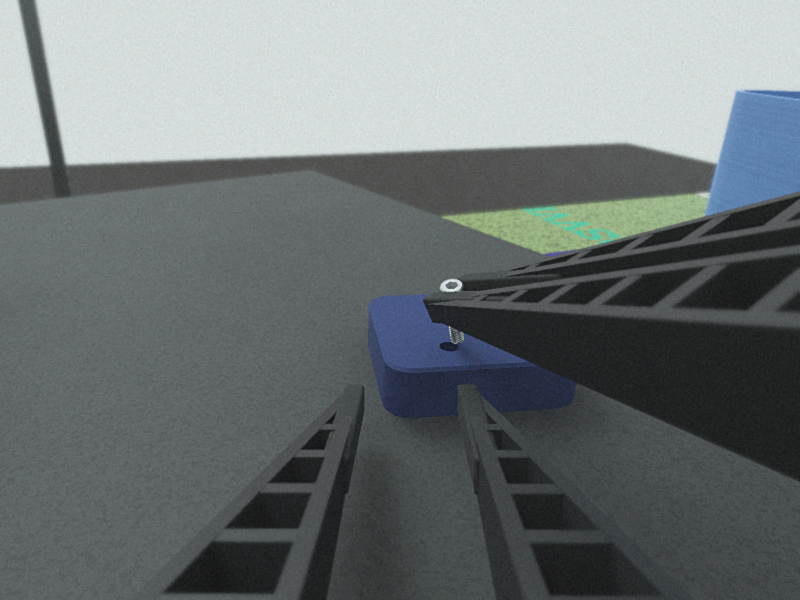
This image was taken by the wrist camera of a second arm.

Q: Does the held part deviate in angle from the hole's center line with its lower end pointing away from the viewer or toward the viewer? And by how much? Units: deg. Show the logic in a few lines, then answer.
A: If it were straight, the held part would be seen about 62° from end-on
It's seen about 48° from end-on
Its tail end leans 62 - 48 = 14° toward the viewer, so its lower end points away from the viewer
Answer: 14° away
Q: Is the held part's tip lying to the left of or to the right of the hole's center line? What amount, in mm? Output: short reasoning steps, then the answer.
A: Lower end at [457, 339], hole at [449, 346]
Gap along the axis ≈ 1.8 mm
Pushed straight in, it lands at [456, 345]
Its miss has a component of 7.5 px to the right
Scale that way ≈ 3.58 px/mm
Offset = 7.5 / 3.58 = 2.1 mm
Answer: 2.1 mm right
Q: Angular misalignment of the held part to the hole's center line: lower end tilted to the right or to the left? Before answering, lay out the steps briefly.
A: Lower end at [457, 339]
10 mm back along its center line: [454, 312]
If it were straight, that would be at [460, 307]
The difference has a component of 5.3 px to the left
At about 3.69 px/mm, that's 5.3 / 3.69 = 1.4 mm
Its tail end leans asin(1.4 / 10) = 8° that way, so its lower end points to the right
Answer: Right
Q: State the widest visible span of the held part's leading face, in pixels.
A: 14
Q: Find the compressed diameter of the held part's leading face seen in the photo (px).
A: 9
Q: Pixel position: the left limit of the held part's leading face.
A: [450, 339]
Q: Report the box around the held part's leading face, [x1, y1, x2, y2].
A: [450, 334, 464, 344]
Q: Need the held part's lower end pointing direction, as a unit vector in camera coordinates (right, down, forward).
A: [0.13, 0.79, 0.60]
